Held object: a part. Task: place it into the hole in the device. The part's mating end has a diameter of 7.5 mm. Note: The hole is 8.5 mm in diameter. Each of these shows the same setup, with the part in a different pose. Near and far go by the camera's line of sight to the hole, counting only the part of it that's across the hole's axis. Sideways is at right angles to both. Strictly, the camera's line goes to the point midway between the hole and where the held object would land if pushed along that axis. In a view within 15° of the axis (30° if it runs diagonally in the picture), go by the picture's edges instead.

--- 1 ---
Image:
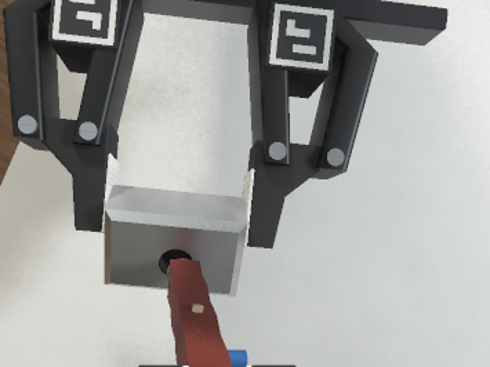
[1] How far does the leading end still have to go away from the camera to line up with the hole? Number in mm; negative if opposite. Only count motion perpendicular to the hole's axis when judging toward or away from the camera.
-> 0.3

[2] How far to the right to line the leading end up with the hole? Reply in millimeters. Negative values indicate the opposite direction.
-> -1.6
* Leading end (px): (181, 271)
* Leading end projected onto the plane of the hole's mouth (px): (182, 263)
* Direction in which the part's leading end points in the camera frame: [-0.14, -0.35, 0.93]

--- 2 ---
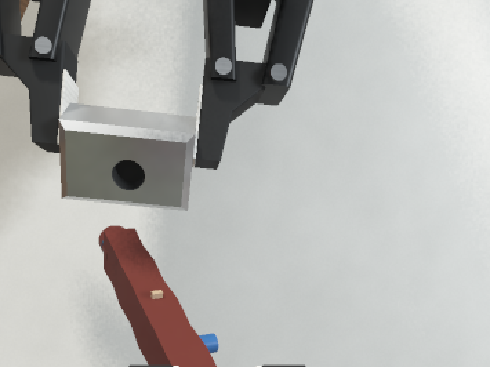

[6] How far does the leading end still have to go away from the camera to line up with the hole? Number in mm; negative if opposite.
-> -4.8
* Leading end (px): (113, 238)
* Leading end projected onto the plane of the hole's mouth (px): (127, 191)
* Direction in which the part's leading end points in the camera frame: [-0.38, -0.49, 0.79]

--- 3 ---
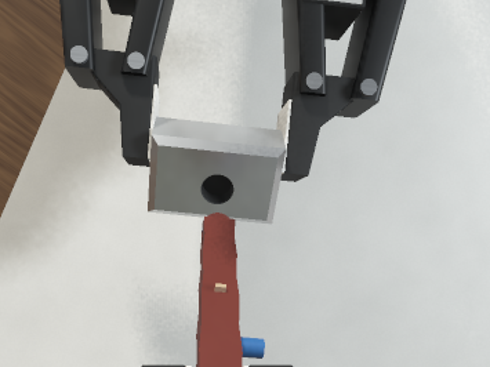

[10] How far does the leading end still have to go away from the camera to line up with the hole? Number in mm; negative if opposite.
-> 0.0

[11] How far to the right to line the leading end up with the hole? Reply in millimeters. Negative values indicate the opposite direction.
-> 0.0
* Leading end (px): (217, 225)
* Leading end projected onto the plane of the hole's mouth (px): (217, 189)
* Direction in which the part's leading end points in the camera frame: [0.00, -0.54, 0.84]

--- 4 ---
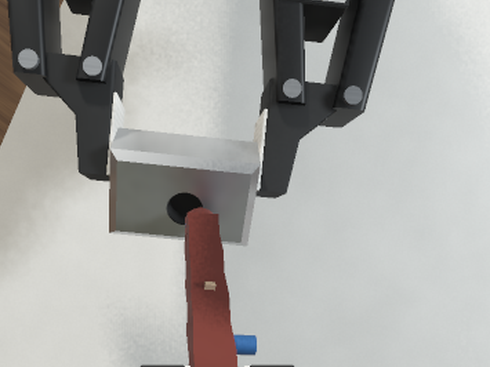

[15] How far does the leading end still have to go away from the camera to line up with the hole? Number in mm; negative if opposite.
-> -1.1

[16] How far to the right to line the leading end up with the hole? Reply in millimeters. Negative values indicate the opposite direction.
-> -4.0
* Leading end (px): (200, 220)
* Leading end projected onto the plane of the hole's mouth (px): (200, 214)
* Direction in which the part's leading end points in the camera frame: [-0.06, -0.56, 0.82]

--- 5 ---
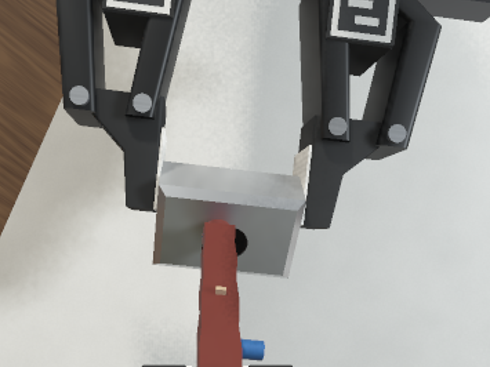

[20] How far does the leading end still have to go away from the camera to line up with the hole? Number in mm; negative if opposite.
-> 3.5

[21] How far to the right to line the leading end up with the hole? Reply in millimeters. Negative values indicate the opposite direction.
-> 2.9
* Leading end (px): (217, 231)
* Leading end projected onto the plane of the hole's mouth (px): (217, 231)
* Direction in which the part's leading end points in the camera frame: [0.00, -0.52, 0.86]

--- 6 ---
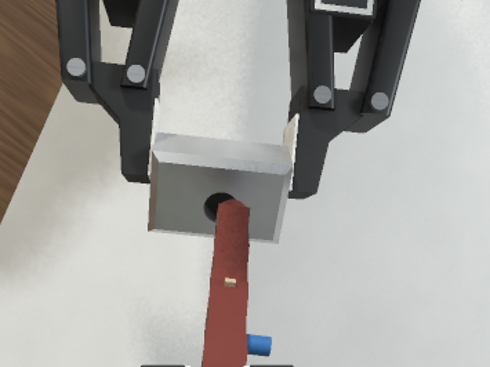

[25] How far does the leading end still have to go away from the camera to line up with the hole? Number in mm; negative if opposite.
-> 4.2

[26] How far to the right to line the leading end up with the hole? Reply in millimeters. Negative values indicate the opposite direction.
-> -2.9
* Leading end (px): (232, 212)
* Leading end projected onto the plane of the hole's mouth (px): (231, 193)
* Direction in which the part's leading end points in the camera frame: [0.06, -0.60, 0.80]

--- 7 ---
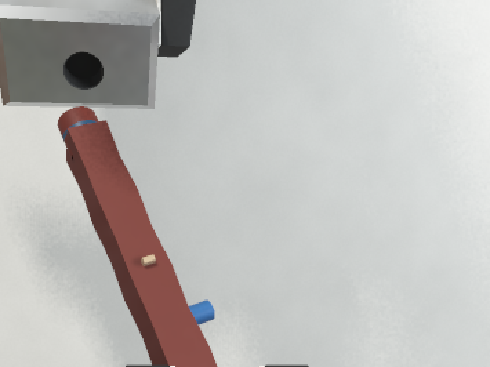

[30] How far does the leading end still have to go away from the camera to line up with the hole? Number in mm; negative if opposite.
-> 3.4

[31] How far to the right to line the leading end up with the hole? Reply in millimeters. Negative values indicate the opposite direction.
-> 2.0
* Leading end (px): (76, 119)
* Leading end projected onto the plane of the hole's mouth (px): (73, 56)
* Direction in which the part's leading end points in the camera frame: [-0.42, -0.86, 0.30]

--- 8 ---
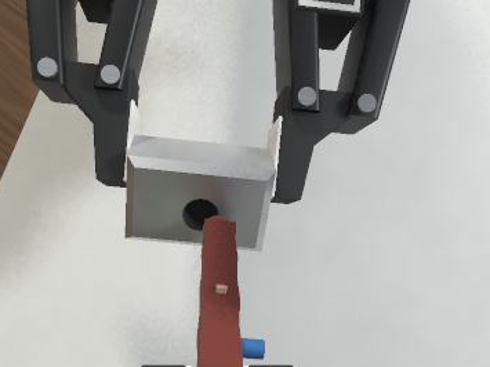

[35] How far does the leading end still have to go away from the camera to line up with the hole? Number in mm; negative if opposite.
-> -1.5

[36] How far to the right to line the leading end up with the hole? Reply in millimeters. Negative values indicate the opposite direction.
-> -4.5
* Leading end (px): (218, 228)
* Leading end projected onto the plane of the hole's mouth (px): (218, 220)
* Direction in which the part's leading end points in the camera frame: [0.01, -0.53, 0.85]
